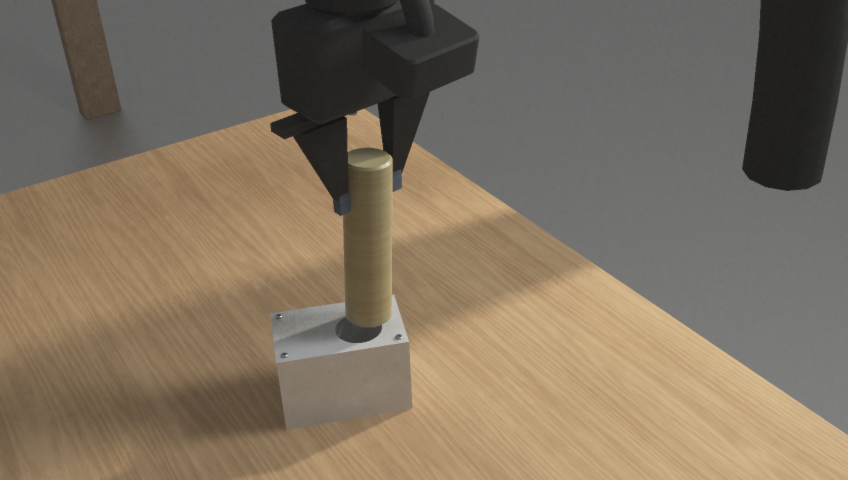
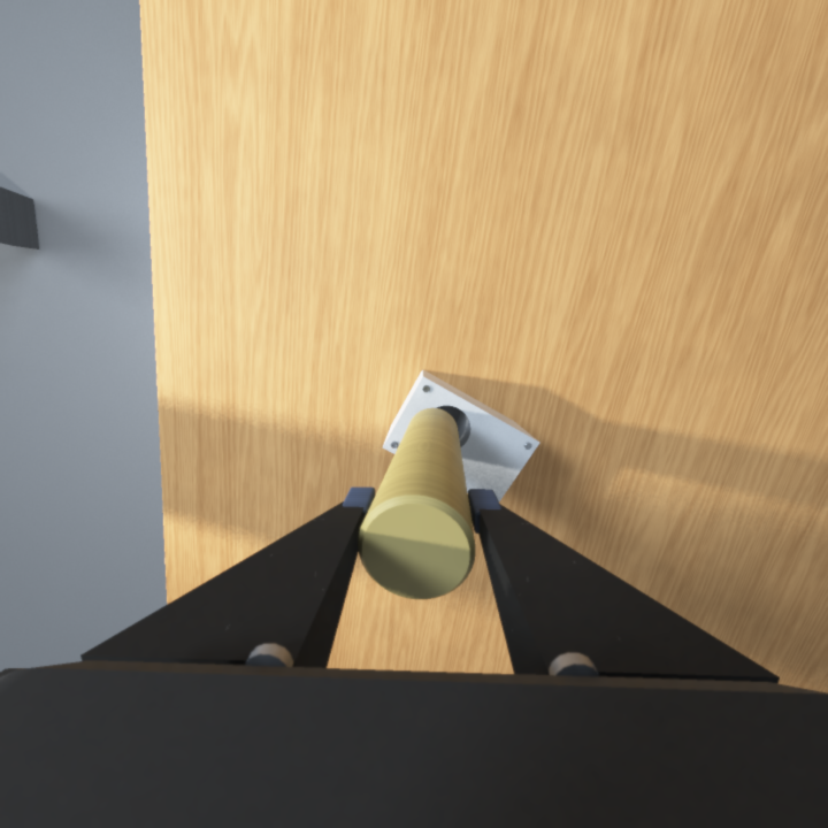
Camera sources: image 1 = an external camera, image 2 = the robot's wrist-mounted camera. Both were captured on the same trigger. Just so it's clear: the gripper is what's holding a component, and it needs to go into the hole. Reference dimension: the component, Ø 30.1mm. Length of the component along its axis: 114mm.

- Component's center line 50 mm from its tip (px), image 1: (367, 249)

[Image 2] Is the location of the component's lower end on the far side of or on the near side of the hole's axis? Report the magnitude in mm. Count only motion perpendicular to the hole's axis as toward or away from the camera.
Near side, 1.9 mm

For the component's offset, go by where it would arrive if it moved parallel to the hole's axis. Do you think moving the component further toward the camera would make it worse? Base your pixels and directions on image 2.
Yes

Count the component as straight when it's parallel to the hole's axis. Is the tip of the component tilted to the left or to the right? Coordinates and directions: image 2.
The tip is tilted to the right.

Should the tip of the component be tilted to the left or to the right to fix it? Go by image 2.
The tip should be tilted to the left.
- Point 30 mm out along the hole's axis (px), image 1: (355, 290)
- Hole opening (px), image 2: (446, 429)
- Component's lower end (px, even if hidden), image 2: (432, 431)
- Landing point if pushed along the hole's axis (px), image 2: (432, 429)
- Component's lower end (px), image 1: (368, 315)
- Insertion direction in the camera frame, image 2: [0.03, -0.21, 0.98]
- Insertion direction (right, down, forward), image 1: [0.03, 0.84, 0.55]

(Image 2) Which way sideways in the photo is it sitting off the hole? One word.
left
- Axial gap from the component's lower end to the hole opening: 5.9 mm

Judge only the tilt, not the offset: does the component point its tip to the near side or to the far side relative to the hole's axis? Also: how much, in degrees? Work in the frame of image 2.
Far side, 1°
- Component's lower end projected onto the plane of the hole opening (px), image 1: (369, 322)
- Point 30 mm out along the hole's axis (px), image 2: (450, 444)
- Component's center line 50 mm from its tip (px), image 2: (428, 461)
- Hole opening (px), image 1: (358, 328)

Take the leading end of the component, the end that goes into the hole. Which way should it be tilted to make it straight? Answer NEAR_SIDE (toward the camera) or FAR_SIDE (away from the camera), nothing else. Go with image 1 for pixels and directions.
FAR_SIDE
